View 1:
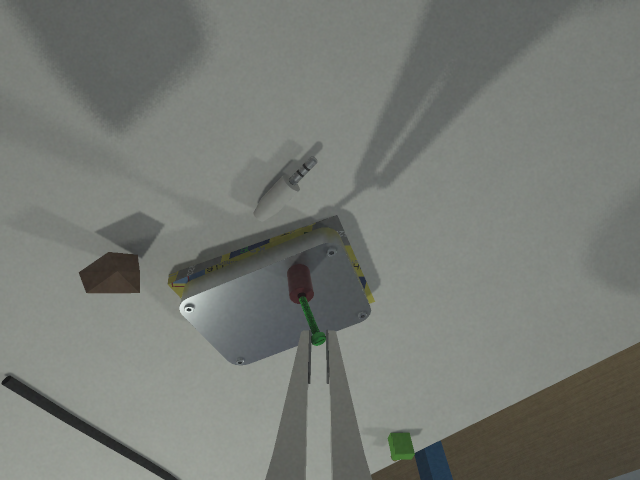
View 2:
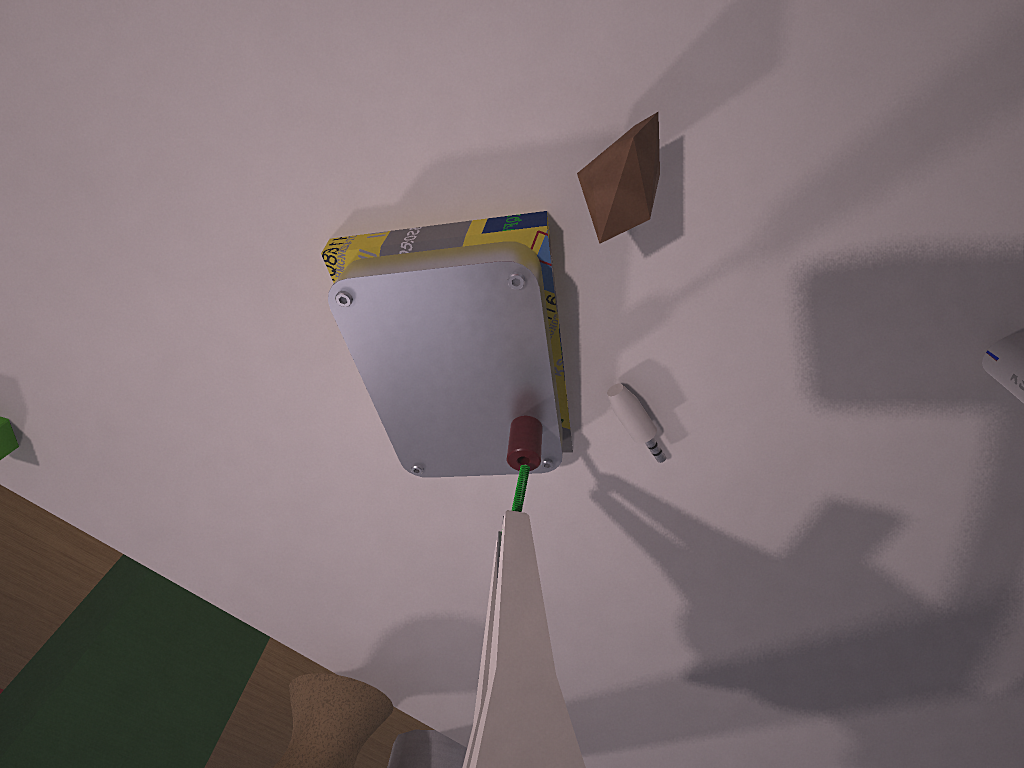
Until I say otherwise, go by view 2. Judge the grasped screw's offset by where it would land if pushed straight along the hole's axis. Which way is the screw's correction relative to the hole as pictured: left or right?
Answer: Left
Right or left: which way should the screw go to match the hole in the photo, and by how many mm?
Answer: Left, 0.7 mm
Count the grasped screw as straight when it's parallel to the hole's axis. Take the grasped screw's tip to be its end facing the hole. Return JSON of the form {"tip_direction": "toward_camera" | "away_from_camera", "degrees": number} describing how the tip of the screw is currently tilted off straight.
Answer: {"tip_direction": "toward_camera", "degrees": 10}
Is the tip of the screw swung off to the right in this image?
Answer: Yes.
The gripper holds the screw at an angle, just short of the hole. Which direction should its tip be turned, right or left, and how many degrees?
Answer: Left, 6 degrees
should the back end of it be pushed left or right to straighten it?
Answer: right
